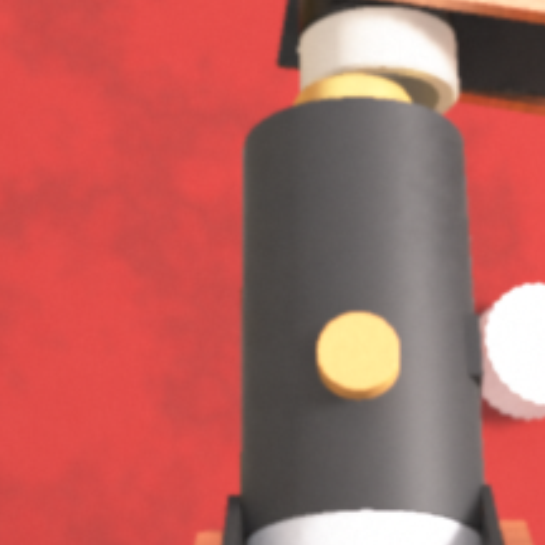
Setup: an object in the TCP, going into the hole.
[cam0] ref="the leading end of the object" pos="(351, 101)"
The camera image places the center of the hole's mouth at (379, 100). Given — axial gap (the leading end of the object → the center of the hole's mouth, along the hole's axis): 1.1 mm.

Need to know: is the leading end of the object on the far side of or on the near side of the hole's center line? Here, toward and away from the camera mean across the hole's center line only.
near side
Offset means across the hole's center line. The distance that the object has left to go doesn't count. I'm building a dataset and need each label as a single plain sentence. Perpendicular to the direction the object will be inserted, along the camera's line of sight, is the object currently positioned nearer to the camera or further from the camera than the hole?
It is positioned nearer to the camera.
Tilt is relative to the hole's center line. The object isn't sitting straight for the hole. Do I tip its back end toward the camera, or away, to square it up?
Away
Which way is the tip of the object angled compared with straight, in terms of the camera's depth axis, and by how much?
Away from the camera, 3°
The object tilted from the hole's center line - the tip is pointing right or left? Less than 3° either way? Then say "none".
none
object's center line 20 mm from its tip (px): (356, 286)
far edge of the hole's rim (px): (380, 125)
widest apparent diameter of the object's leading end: 110 px
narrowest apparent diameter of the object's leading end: 53 px
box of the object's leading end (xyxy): [296, 74, 406, 127]
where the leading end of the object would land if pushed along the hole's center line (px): (351, 91)
